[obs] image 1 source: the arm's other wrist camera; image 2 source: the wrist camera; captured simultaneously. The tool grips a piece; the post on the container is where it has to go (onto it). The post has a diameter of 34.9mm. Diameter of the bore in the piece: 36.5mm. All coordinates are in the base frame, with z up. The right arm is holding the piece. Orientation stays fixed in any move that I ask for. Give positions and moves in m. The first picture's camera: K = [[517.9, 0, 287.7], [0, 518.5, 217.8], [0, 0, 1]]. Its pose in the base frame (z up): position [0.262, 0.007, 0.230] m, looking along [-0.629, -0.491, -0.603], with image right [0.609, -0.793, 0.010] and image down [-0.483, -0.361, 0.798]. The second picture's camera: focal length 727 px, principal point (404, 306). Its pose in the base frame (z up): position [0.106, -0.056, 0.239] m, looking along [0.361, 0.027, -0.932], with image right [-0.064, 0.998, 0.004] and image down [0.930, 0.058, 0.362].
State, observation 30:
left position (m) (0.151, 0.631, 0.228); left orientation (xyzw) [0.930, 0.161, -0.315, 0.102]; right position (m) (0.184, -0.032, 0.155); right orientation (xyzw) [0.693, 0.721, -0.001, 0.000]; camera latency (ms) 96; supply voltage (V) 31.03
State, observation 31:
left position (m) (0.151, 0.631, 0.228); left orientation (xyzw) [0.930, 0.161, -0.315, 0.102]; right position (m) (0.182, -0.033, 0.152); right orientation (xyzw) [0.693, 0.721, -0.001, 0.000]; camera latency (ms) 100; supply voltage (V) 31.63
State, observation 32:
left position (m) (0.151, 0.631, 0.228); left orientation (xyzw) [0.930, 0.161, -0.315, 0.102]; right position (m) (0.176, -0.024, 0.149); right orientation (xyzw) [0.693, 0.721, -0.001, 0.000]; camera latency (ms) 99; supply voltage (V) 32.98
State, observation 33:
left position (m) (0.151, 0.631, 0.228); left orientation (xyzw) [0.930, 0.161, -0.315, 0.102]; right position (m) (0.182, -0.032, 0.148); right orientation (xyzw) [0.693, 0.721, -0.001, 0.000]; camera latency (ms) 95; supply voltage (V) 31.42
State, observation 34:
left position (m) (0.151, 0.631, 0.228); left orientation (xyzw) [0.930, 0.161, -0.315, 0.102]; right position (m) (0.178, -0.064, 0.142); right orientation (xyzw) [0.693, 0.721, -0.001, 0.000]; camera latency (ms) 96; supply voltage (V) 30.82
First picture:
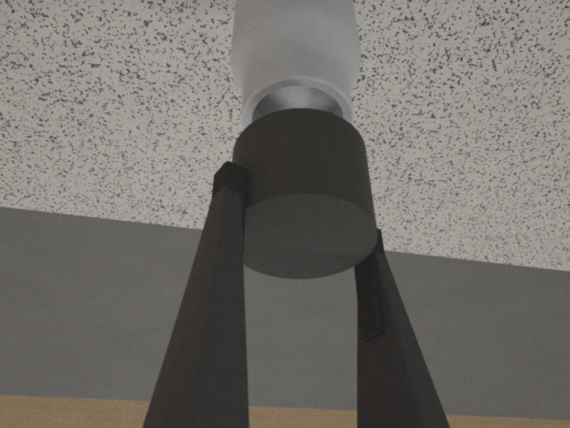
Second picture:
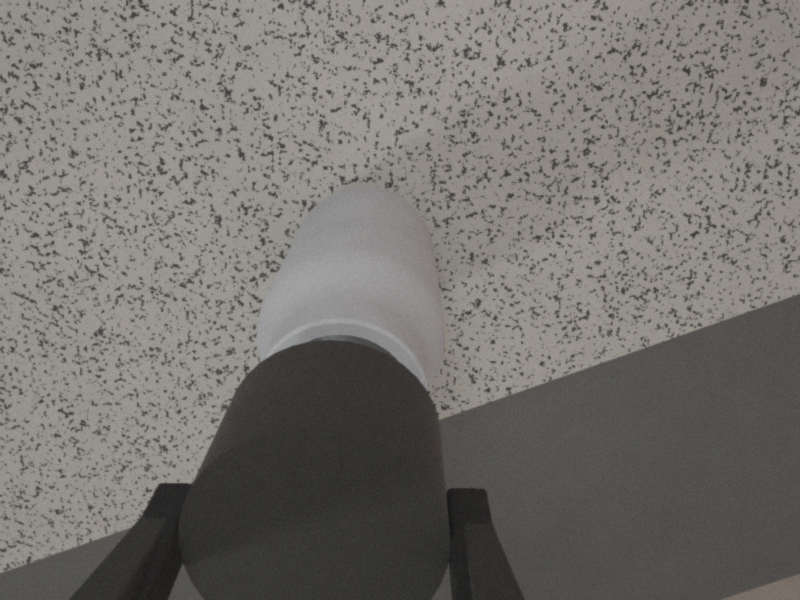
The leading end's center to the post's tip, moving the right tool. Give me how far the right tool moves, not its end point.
(0.000, 0.000, -0.015)
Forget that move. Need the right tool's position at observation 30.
(0.184, -0.032, 0.155)
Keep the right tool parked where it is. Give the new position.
(0.178, -0.064, 0.142)
